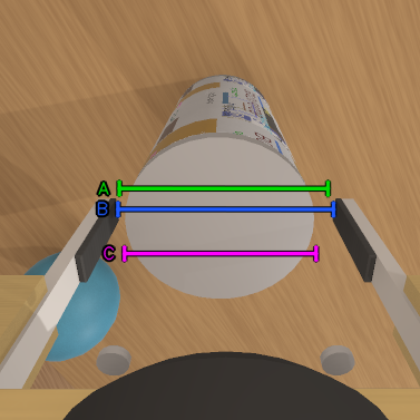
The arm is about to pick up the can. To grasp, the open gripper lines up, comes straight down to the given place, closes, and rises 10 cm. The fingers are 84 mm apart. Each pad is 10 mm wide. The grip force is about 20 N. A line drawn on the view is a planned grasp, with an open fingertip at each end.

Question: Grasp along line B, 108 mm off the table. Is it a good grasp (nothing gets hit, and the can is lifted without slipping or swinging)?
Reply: Yes.
